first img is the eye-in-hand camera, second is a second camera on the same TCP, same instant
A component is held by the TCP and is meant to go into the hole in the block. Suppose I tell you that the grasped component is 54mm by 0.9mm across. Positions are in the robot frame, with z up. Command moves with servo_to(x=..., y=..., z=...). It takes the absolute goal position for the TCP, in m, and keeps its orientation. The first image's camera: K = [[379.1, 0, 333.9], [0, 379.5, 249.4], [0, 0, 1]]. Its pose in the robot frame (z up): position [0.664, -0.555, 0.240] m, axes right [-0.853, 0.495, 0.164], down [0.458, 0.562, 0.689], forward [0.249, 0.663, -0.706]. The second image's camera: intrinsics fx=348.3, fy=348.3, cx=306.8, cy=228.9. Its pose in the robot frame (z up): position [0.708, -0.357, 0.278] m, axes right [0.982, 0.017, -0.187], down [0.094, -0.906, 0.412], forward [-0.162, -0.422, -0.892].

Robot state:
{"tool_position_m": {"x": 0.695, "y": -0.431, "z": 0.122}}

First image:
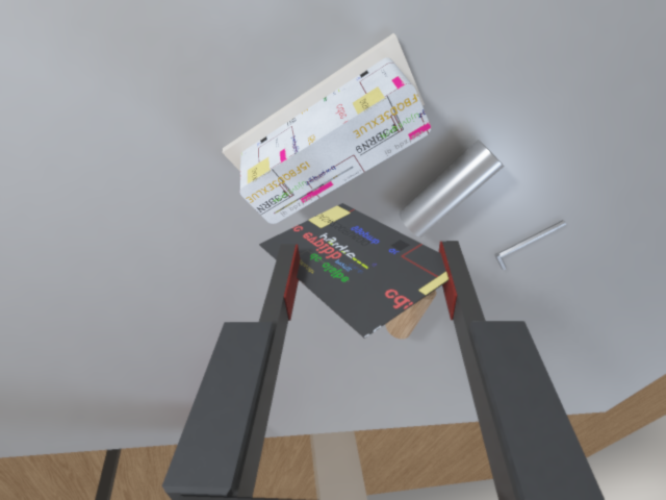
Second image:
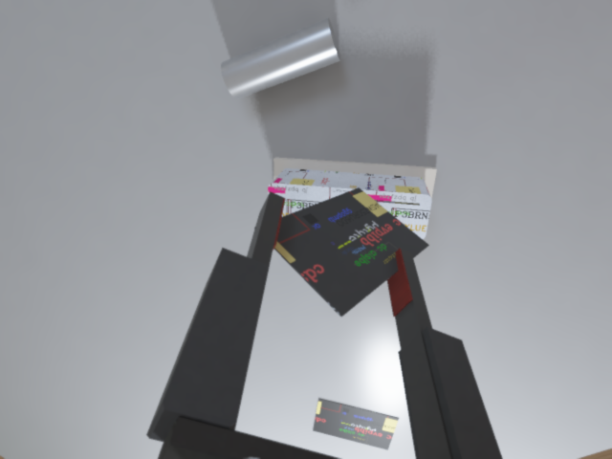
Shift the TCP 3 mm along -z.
servo_to(x=0.695, y=-0.431, z=0.119)

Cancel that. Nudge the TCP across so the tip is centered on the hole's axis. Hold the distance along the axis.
servo_to(x=0.686, y=-0.431, z=0.122)
